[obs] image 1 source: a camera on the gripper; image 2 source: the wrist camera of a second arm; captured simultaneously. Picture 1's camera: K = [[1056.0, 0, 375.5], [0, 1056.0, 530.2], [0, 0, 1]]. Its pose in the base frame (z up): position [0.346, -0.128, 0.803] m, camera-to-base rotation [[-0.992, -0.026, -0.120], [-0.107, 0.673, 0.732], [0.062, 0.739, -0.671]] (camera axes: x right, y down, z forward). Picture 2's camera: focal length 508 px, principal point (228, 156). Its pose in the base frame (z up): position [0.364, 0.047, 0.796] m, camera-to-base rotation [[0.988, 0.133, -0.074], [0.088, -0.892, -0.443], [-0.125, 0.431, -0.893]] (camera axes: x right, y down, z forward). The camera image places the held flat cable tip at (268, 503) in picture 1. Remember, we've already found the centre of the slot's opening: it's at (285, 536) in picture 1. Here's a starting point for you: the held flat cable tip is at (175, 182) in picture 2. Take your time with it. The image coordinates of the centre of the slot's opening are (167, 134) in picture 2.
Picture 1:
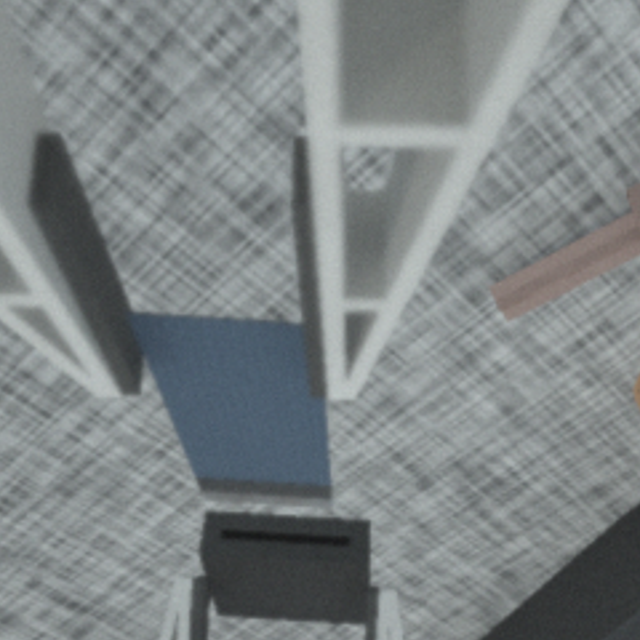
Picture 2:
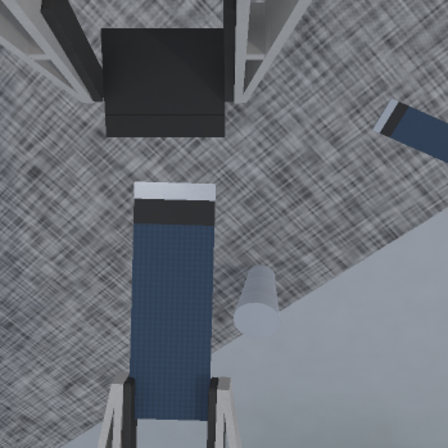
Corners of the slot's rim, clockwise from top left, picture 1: (221, 527), (350, 535), (349, 545), (220, 537)
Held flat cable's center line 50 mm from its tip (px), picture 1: (231, 350)
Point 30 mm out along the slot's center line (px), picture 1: (269, 429)
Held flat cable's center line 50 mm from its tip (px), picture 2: (169, 391)
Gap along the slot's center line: 12 mm
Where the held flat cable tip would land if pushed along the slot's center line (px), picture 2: (174, 134)
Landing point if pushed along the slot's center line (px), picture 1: (274, 540)

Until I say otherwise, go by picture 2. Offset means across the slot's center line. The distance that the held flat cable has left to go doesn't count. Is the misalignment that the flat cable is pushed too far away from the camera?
No

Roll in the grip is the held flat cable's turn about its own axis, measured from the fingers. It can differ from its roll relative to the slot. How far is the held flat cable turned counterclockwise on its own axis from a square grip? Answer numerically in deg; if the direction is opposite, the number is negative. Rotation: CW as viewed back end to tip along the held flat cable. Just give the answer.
-3

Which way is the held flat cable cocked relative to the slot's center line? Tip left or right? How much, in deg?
Right, 3°

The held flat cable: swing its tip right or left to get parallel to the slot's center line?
Left

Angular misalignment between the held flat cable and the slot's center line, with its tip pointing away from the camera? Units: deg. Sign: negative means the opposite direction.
12

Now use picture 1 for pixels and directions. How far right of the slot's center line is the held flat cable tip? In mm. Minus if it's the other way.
-2

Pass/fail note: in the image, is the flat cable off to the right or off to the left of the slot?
Off to the left
